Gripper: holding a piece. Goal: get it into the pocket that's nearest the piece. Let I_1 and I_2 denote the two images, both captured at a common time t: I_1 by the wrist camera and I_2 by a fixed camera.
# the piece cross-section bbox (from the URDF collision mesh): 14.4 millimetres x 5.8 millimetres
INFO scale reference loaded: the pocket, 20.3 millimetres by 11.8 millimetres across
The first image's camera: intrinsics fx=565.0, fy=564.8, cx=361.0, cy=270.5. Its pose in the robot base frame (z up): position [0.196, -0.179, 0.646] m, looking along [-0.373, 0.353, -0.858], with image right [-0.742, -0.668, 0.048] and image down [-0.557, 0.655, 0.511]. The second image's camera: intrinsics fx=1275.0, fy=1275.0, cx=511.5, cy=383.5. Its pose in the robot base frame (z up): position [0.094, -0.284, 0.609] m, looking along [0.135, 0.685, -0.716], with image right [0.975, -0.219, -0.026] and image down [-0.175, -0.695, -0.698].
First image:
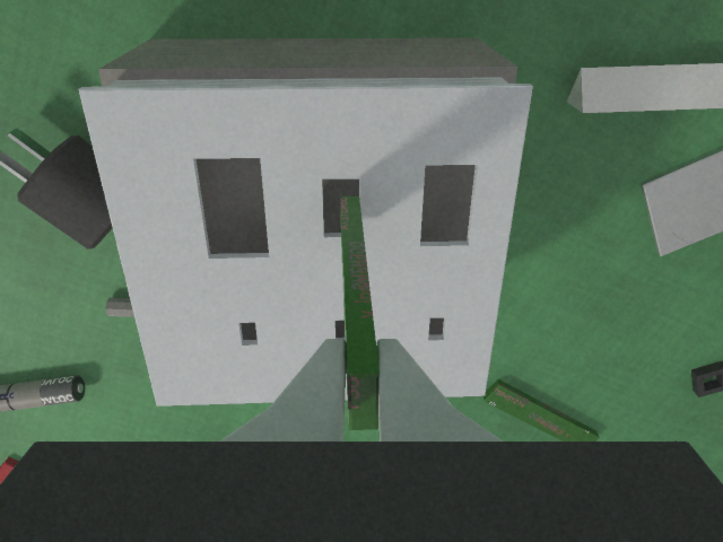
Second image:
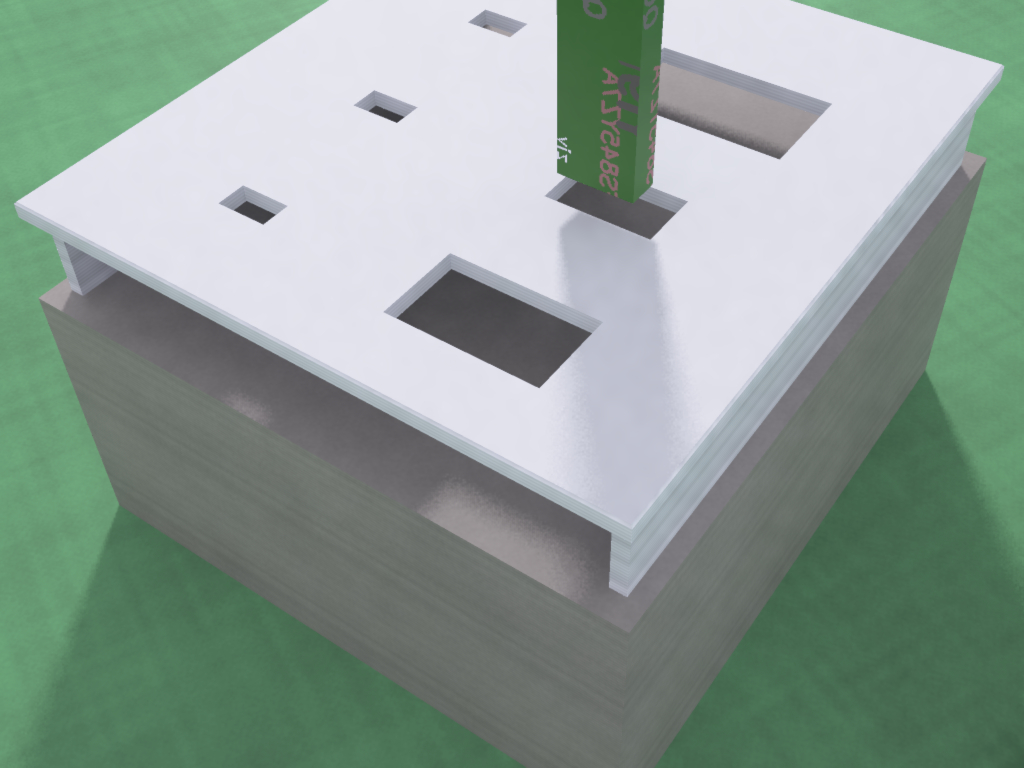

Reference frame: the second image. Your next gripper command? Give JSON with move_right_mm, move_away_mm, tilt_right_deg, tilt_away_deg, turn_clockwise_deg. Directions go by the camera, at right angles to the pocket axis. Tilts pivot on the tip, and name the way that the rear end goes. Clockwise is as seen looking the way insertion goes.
{"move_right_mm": 1.9, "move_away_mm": 1.9, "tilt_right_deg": 0, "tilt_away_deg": 0, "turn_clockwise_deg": 0}
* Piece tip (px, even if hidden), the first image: (349,217)
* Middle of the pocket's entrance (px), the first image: (341,208)
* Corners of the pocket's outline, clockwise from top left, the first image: (321,179), (359,178), (359,236), (323,237)
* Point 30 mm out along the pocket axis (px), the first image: (343,254)
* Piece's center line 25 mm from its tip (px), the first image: (352,256)
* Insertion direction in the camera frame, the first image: [-0.05, -0.51, 0.86]
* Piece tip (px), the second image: (604,181)
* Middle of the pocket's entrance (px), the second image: (615,198)
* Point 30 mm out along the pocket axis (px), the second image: (622,34)
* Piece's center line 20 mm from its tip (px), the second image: (607,72)
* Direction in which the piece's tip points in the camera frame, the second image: [0.03, 0.70, 0.72]
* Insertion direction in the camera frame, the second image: [0.03, 0.70, 0.72]
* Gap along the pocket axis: 4.7 mm
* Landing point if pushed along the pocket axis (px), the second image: (603,205)
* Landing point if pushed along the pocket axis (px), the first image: (349,210)

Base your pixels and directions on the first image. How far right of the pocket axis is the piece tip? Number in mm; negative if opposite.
2.6

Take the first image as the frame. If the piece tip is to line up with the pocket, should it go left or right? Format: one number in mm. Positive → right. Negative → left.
-2.6
